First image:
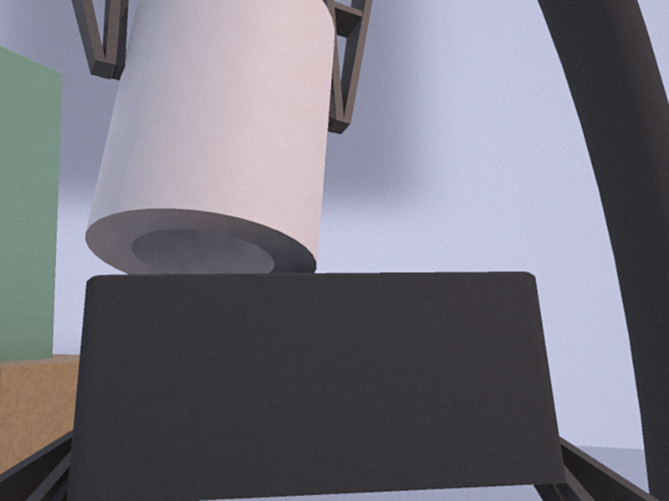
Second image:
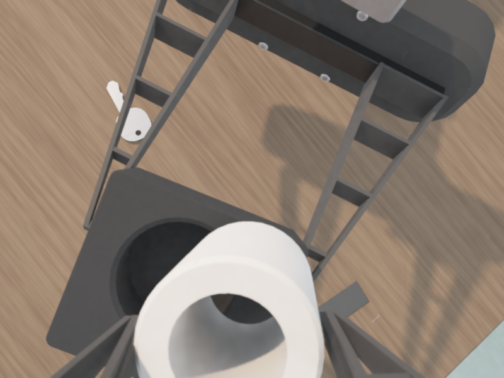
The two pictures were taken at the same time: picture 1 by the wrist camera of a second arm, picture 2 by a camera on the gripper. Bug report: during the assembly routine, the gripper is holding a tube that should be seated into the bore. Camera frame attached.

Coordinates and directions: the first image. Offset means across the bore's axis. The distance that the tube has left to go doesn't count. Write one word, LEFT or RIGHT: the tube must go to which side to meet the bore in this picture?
RIGHT
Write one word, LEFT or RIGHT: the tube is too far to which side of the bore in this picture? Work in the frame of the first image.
LEFT
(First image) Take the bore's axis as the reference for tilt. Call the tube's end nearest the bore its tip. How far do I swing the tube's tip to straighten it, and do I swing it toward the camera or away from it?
2.5°, away from the camera
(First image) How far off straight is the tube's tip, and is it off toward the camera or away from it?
2.5°, toward the camera
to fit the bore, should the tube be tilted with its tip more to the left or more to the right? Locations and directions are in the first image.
right
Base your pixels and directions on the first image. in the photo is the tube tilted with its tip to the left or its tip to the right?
left
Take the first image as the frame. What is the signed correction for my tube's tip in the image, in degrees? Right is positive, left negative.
6.1°
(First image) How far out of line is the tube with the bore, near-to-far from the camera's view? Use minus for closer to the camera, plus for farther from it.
-9.3 mm
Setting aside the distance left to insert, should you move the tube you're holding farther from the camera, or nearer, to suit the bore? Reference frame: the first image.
Farther
